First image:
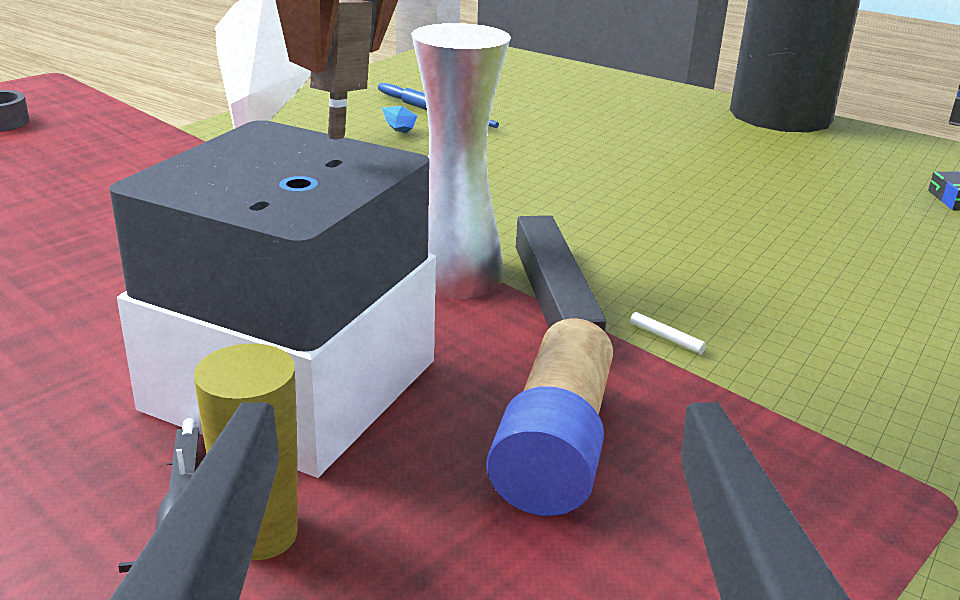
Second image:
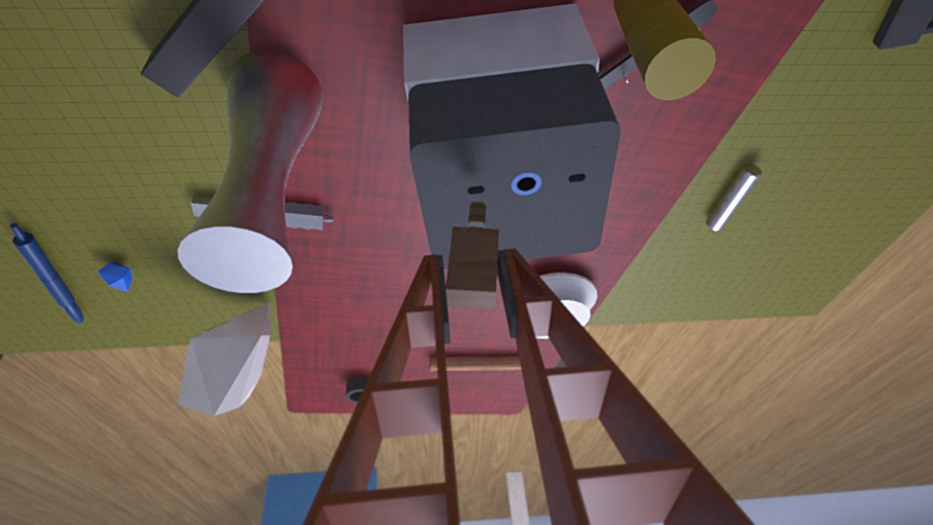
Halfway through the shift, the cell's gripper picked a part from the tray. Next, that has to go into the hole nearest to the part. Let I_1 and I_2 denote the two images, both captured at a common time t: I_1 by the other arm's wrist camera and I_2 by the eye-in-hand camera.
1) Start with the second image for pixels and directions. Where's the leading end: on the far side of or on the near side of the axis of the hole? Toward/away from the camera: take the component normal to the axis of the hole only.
Near side
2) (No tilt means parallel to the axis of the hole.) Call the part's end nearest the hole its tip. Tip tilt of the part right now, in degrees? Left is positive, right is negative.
-9°
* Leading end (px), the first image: [336, 137]
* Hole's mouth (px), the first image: [333, 163]
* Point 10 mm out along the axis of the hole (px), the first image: [332, 131]
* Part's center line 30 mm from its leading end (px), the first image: [342, 31]
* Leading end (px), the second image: [478, 204]
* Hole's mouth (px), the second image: [476, 190]
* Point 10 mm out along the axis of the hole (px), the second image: [478, 210]
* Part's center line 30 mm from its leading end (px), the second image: [472, 276]
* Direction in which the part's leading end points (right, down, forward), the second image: [0.07, -0.79, 0.61]
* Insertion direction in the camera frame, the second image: [-0.08, -0.79, 0.61]
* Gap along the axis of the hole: 8.3 mm
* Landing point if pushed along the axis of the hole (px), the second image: [475, 187]
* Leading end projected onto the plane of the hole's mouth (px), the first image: [337, 164]
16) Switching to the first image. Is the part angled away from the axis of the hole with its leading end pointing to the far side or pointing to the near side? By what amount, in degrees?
Near side, 7°
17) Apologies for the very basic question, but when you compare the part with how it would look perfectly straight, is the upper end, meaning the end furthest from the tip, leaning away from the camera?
Yes
